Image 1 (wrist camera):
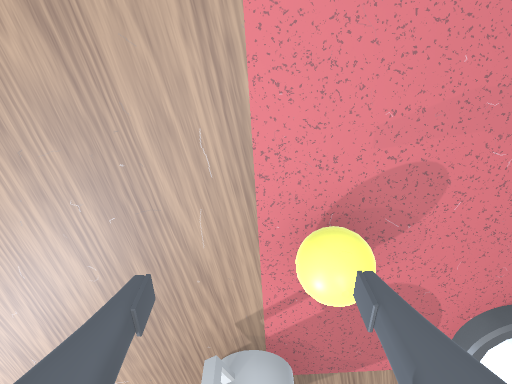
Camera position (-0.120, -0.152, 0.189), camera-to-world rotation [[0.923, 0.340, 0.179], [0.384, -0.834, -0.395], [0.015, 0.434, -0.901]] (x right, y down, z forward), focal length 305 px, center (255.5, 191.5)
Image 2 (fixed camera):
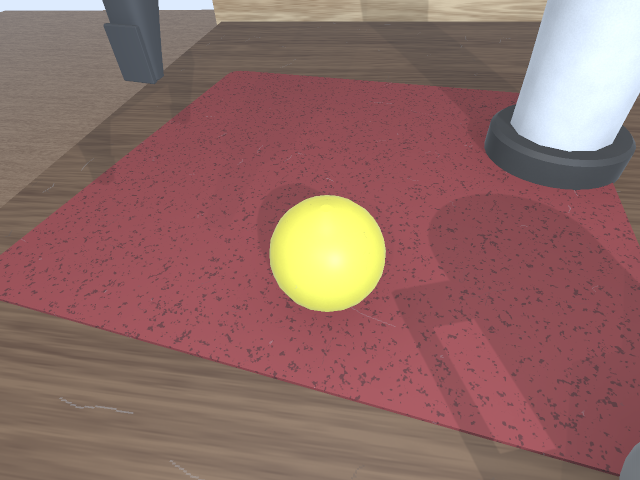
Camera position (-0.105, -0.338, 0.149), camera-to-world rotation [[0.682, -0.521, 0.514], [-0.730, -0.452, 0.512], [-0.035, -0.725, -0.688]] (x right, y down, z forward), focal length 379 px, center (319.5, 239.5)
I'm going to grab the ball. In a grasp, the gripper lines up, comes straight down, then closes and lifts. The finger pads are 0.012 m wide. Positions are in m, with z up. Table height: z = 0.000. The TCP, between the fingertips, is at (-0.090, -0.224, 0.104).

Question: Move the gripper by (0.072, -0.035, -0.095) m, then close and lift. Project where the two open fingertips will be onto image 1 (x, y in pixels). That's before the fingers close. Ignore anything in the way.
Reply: (275, 256) and (374, 254)

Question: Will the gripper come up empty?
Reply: No
